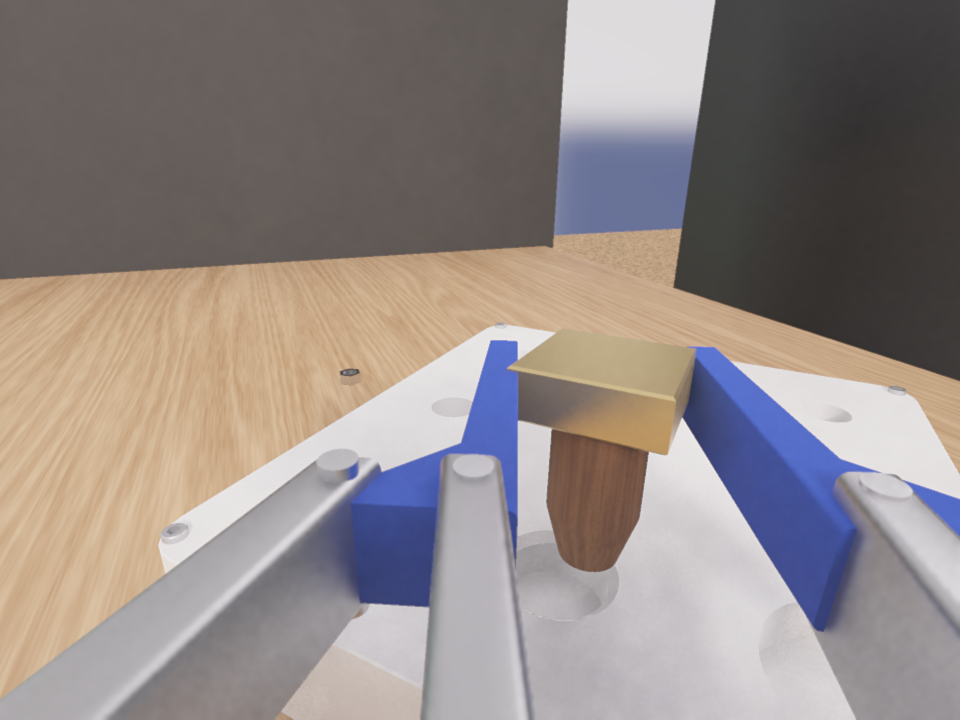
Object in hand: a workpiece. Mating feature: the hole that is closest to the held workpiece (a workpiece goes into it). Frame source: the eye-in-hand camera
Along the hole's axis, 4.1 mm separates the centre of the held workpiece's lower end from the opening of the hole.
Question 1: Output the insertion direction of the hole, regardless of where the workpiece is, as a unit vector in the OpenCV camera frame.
[-0.01, 0.93, 0.36]
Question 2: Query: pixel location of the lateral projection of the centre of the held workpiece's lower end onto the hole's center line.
[557, 555]
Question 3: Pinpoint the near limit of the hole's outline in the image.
[550, 610]
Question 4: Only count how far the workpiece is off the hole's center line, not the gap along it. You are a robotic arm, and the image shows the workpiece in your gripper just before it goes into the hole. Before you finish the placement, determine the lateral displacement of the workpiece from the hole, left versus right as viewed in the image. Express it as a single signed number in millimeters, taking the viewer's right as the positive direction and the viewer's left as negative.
+6.1 mm
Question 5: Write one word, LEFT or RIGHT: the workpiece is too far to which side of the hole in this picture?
RIGHT
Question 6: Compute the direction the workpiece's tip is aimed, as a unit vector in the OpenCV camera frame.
[-0.02, 0.94, 0.33]
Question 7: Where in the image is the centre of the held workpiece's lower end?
[587, 551]
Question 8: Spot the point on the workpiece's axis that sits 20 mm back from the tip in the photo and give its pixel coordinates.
[596, 467]
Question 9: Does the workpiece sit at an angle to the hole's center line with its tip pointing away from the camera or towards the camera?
Towards
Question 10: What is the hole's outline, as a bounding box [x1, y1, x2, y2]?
[504, 536, 608, 611]
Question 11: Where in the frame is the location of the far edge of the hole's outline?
[560, 536]
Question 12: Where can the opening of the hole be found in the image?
[556, 570]
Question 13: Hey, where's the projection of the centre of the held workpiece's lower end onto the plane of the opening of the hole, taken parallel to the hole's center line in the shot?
[585, 567]
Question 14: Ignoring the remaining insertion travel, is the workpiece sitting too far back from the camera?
Yes.
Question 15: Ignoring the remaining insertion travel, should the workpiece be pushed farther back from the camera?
No.
